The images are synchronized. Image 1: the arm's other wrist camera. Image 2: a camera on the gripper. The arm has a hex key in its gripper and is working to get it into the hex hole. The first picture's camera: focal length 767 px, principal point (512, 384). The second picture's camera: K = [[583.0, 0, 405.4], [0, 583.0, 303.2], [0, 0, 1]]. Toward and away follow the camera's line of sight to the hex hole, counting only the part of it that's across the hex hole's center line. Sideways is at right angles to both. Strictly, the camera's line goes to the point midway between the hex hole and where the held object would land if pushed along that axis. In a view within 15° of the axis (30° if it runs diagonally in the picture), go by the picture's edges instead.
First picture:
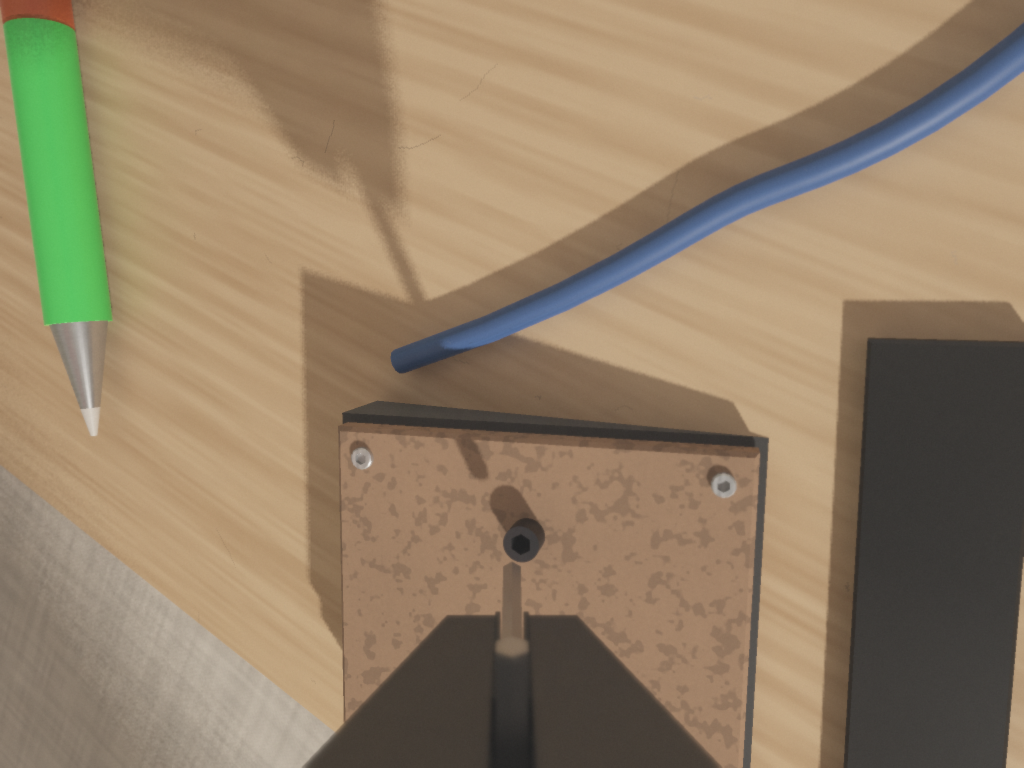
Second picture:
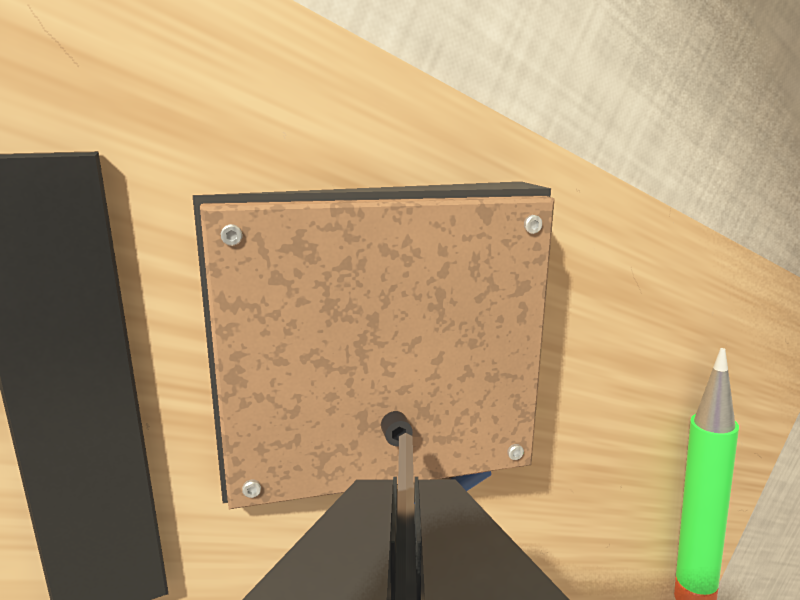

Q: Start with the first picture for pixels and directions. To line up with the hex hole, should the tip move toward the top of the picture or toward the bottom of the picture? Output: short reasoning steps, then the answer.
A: Tip at (511, 570), hex hole at (520, 544)
Gap along the axis ≈ 6.4 mm
Pushed straight in, it lands at (521, 557)
Its miss has a component of 12.4 px toward the bottom of the picture
Scale that way ≈ 5.61 px/mm
Offset = 12.4 / 5.61 = 2.2 mm
Final answer: Up

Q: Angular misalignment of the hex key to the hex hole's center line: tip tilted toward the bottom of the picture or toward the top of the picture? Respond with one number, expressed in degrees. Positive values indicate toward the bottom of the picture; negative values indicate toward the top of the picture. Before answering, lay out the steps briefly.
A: Tip at (511, 570)
30 mm back along its center line: (511, 678)
If it were straight, that would be at (451, 655)
The difference has a component of 20.0 px toward the bottom of the picture
At about 7.48 px/mm, that's 20.0 / 7.48 = 2.7 mm
Its tail end leans asin(2.7 / 30) = 5° that way, so its tip points toward the top of the picture
Final answer: -5

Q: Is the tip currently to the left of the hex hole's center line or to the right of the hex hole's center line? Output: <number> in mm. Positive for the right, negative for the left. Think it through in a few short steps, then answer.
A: Tip at (511, 570), hex hole at (520, 544)
Gap along the axis ≈ 6.4 mm
Pushed straight in, it lands at (521, 557)
Its miss has a component of 0.5 px to the right
Scale that way ≈ 5.67 px/mm
Offset = 0.5 / 5.67 = 0.1 mm
Final answer: 0.1

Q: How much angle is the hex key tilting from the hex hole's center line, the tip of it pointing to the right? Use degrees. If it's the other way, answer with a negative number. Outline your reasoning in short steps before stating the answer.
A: Tip at (511, 570)
30 mm back along its center line: (511, 678)
If it were straight, that would be at (451, 655)
The difference has a component of 58.0 px to the right
At about 7.65 px/mm, that's 58.0 / 7.65 = 7.6 mm
Its tail end leans asin(7.6 / 30) = 15° that way, so its tip points to the left
Final answer: -15

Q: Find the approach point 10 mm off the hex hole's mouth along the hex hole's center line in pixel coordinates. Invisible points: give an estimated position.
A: (505, 565)

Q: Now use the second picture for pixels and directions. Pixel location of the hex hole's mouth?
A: (399, 433)

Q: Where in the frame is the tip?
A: (405, 439)

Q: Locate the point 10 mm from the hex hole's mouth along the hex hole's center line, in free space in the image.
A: (410, 457)

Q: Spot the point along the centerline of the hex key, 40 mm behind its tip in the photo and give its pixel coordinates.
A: (405, 559)

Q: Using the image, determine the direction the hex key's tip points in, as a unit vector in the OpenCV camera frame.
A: [0.00, -0.22, 0.98]

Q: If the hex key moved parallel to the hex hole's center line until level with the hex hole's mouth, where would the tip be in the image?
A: (398, 425)

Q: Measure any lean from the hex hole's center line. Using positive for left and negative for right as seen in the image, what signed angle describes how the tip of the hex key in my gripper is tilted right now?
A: -11°
